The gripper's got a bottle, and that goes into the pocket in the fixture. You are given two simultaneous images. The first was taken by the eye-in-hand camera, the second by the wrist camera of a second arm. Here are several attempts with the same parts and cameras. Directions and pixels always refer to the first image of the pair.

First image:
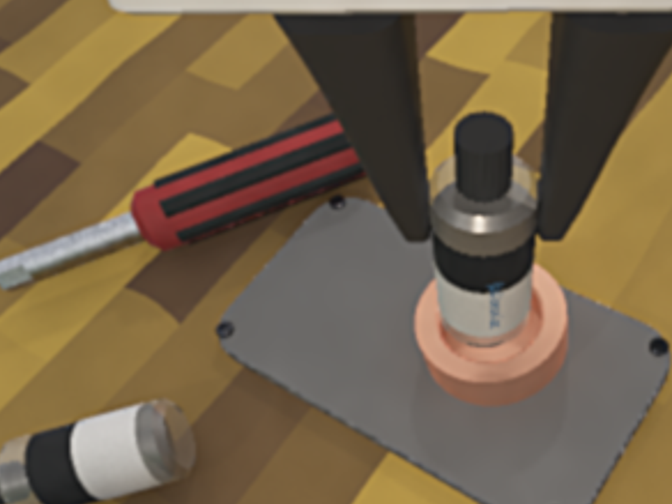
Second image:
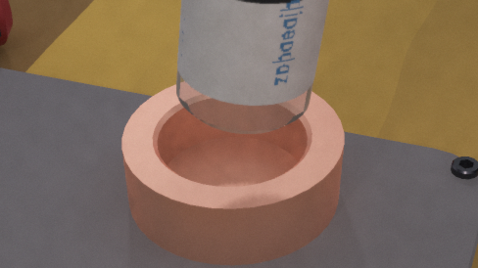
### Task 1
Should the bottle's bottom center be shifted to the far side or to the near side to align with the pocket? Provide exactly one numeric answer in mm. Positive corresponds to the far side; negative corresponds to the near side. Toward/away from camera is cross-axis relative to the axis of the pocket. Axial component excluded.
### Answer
8

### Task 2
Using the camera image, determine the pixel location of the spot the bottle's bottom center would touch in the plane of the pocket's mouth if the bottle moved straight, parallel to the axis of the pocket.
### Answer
(490, 340)

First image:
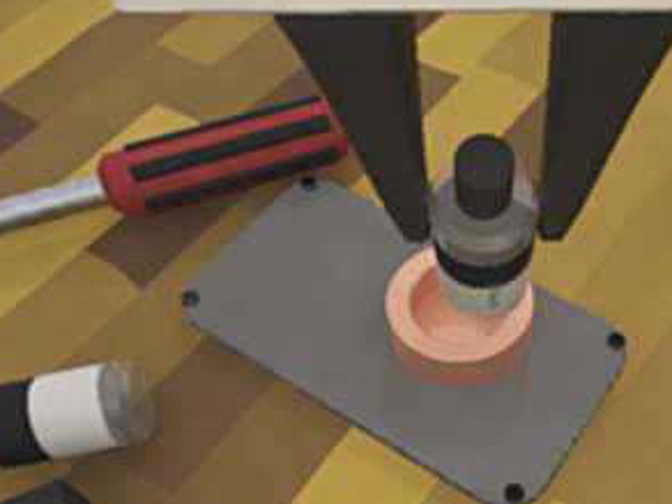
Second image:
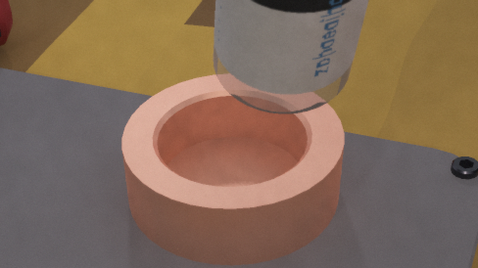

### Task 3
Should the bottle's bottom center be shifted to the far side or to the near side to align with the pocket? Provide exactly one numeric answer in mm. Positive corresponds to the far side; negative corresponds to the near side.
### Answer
8

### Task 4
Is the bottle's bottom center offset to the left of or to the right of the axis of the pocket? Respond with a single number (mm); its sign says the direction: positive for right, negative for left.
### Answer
6

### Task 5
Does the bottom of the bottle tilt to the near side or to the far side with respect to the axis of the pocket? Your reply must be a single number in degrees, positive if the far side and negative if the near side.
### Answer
16

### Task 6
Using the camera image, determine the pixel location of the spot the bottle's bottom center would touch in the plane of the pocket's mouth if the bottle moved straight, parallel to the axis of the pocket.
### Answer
(483, 321)

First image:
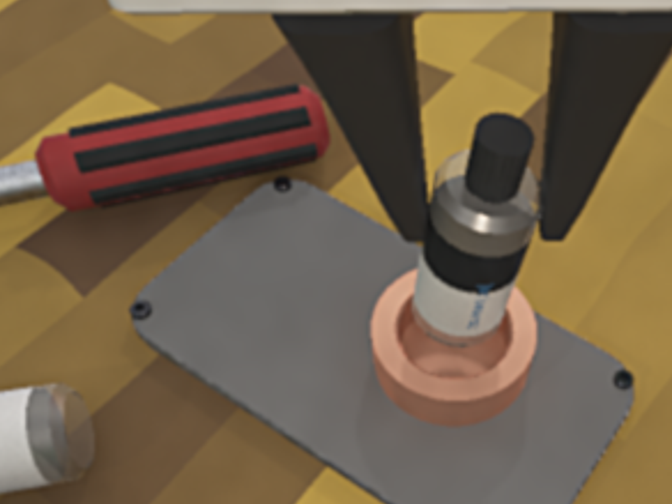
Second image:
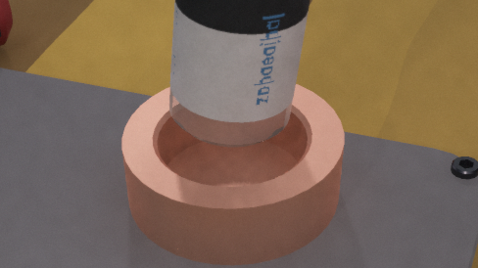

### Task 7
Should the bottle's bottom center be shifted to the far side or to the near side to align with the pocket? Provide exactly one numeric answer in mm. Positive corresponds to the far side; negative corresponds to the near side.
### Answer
-3

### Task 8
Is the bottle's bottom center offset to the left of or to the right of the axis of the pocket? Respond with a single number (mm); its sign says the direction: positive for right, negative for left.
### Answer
0

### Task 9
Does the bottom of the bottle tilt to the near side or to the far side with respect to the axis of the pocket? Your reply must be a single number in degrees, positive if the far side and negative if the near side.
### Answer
0

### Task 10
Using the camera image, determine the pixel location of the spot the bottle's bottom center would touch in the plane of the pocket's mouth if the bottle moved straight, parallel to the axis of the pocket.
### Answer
(455, 316)

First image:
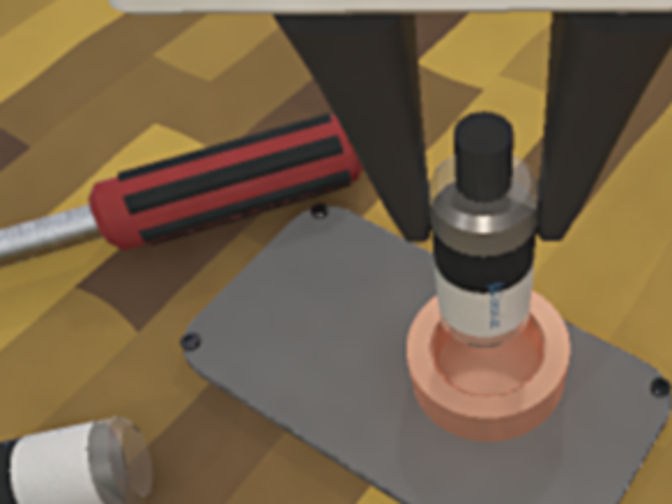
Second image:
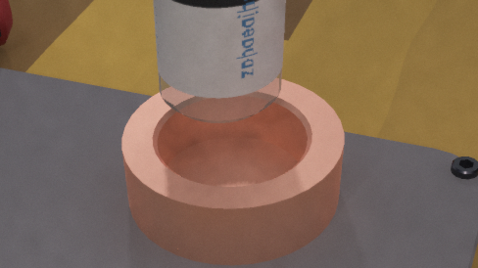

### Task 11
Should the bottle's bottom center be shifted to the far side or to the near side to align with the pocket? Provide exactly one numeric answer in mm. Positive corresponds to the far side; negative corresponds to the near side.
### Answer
-5

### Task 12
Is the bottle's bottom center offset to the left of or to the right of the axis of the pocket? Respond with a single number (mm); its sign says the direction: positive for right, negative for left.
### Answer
-1

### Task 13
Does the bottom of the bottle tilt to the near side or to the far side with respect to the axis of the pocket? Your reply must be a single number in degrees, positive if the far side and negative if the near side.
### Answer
0

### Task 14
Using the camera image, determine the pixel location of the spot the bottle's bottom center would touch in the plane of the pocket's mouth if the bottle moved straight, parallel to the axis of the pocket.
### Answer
(484, 326)
